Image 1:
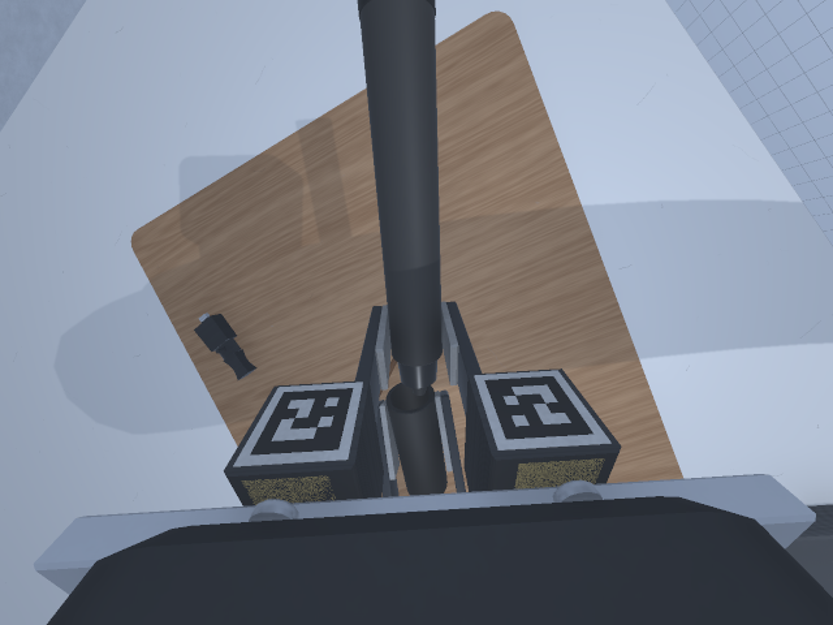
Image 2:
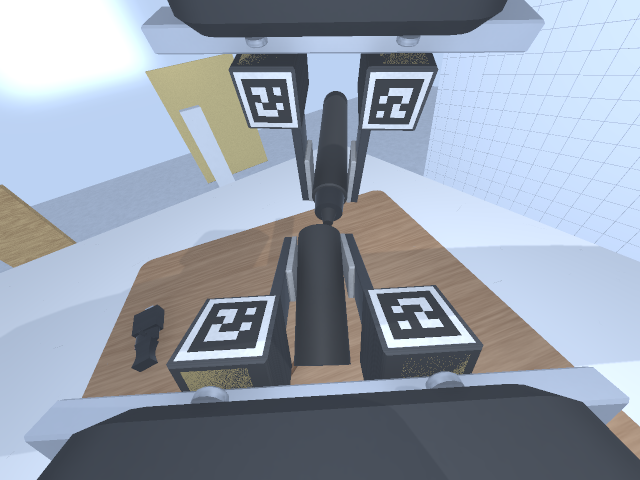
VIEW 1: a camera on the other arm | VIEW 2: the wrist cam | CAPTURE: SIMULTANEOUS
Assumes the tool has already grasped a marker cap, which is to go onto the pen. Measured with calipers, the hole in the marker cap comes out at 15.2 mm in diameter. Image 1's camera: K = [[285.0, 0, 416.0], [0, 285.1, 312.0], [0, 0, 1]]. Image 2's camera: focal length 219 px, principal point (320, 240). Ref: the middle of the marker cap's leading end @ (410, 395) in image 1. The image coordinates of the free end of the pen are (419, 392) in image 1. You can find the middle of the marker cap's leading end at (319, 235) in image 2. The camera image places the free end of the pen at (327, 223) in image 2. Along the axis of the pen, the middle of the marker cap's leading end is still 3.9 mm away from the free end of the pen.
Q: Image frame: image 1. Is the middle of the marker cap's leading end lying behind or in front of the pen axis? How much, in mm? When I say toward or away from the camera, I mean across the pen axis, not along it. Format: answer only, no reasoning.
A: 3.8 mm behind
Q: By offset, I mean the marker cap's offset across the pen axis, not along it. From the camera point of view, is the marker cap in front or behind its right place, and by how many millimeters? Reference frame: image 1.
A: Behind, 3.8 mm
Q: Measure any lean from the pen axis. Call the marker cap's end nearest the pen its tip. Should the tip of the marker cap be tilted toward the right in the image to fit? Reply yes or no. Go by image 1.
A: yes
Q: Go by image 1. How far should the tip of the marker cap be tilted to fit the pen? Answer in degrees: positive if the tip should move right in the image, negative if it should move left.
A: +5°
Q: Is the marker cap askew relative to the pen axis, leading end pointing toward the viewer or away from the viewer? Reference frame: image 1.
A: toward
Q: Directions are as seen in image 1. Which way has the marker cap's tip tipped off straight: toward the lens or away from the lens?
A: Toward the lens, by 3°.
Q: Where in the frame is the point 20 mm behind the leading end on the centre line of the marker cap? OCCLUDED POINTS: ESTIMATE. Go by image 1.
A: (417, 433)
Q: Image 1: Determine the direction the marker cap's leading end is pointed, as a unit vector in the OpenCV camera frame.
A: [-0.14, -0.90, -0.42]
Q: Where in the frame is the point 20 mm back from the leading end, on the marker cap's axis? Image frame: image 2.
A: (320, 278)
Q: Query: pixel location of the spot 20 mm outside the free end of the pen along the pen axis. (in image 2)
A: (325, 264)
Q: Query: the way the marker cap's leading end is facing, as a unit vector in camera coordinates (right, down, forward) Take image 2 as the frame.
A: [-0.02, -0.86, 0.51]
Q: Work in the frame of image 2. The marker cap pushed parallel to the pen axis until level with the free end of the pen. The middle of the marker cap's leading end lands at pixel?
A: (319, 228)
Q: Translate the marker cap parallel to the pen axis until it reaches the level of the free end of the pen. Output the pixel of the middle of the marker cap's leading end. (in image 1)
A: (409, 386)
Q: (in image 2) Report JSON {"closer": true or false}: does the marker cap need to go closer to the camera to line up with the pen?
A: {"closer": true}
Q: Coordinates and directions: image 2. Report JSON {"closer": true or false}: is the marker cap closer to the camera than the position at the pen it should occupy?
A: {"closer": false}
